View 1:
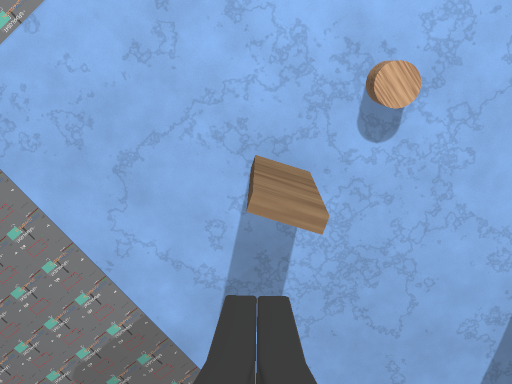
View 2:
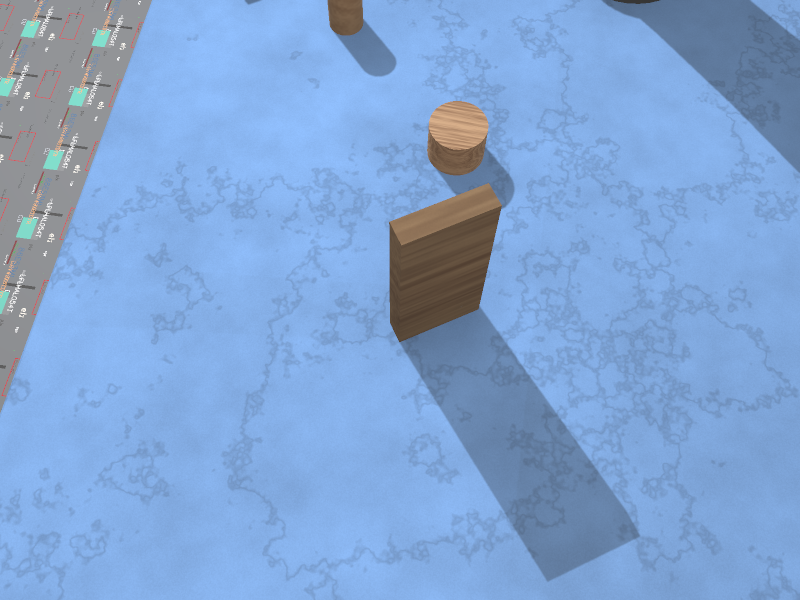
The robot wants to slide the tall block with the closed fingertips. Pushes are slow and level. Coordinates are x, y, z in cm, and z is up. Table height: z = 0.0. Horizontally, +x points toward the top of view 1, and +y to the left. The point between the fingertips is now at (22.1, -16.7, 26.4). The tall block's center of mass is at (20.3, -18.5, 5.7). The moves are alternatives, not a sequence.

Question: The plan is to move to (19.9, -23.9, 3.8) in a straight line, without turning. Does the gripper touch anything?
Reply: Yes

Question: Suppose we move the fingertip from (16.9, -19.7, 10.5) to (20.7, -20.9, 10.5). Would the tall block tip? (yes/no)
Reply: yes
